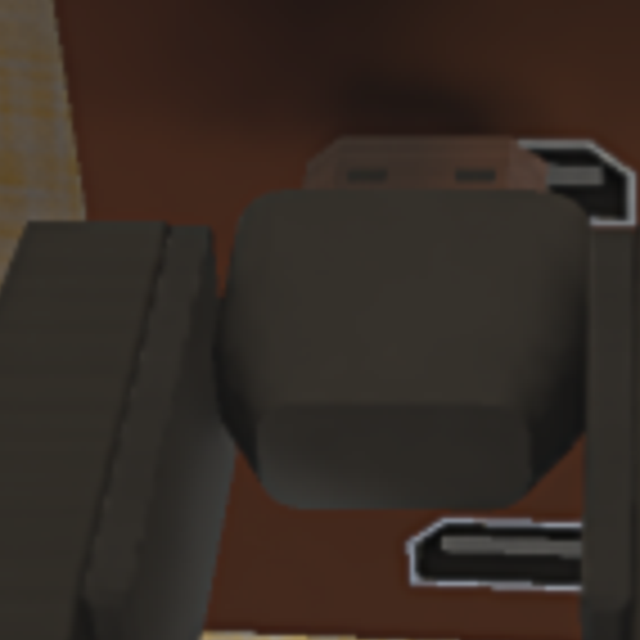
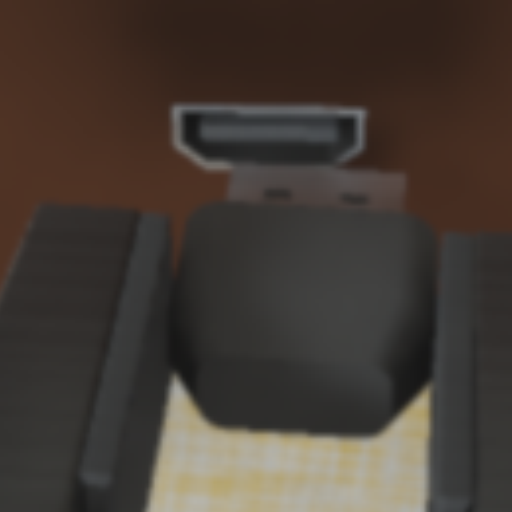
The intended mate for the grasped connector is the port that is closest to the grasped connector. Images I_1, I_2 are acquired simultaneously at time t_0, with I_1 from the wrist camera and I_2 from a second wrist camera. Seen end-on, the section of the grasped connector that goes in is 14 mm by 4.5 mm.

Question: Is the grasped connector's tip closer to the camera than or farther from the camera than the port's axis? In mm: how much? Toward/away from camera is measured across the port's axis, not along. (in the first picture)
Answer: Closer, 2.0 mm
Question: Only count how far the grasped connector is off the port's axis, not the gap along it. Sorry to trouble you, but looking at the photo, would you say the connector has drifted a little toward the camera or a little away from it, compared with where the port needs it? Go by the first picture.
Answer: toward
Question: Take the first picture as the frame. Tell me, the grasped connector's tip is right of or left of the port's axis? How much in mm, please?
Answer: Left, 4.7 mm
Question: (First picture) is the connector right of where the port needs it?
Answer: no
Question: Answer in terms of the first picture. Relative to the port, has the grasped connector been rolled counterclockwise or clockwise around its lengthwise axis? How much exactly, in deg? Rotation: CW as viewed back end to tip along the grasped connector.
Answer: Clockwise, 1 deg
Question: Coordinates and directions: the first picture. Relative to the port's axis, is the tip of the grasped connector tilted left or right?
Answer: Left
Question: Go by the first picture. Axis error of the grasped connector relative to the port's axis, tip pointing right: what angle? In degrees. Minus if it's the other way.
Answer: -3
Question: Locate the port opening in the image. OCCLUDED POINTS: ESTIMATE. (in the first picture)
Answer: [506, 181]
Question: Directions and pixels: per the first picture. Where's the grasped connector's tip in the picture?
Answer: [427, 167]
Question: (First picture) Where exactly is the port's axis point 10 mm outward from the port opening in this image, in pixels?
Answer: [488, 281]
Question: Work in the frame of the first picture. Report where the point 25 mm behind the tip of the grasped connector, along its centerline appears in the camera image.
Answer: [395, 441]
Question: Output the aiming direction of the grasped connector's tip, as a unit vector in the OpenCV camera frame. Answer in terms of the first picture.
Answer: [0.05, -0.57, 0.82]
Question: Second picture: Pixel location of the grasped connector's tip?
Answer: [318, 189]
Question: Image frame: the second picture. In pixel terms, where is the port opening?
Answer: [268, 138]
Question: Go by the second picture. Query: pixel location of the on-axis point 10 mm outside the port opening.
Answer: [265, 207]
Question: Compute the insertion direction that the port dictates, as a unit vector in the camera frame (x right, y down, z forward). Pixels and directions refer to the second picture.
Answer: [-0.01, -0.57, 0.82]
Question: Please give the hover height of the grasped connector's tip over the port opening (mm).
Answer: 3.0 mm
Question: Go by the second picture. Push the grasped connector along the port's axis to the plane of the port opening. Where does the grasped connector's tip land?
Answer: [318, 169]
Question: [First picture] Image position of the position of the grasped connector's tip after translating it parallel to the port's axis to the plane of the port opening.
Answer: [433, 138]
